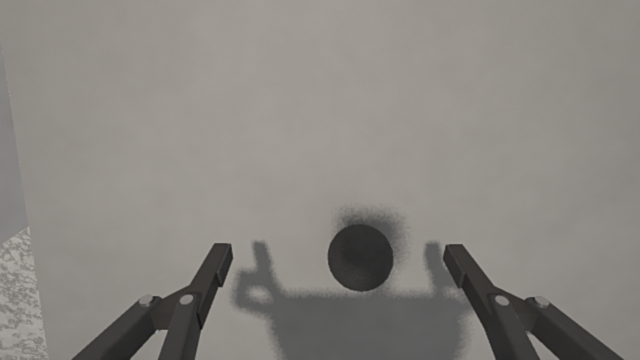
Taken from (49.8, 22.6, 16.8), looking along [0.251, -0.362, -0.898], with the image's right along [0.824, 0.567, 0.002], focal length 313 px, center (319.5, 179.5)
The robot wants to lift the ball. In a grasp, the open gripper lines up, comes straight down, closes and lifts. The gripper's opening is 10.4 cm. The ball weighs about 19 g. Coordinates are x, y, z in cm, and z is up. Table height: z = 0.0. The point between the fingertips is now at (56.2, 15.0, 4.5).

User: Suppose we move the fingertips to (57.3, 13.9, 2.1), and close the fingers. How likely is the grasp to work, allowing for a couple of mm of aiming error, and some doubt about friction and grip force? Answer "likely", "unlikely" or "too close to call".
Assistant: too close to call
